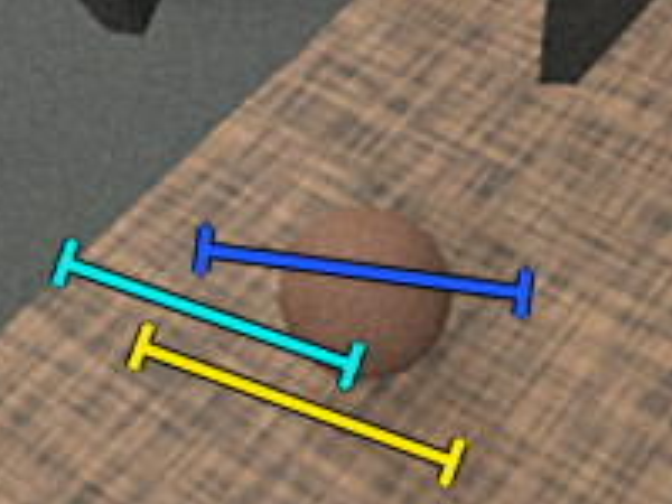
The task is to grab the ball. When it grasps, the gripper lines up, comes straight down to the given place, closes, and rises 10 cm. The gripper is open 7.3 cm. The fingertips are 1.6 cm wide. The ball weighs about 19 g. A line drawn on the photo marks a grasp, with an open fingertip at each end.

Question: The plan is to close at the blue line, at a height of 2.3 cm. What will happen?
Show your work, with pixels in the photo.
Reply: Open fingertips: [203, 249] and [523, 293]
Way in: clear.
The fingers overlap it by 1.6 cm from their tips.
Width at the pads: 3.7 cm
Once gripped, the pads press on it about 10° from head-on.
Weight: about 19 g
Center of mass: [365, 293], 0.3 cm horizontally from the middle of where it's gripped
The pads can hold that.
Answer: It's held firmly, and lifts cleanly.
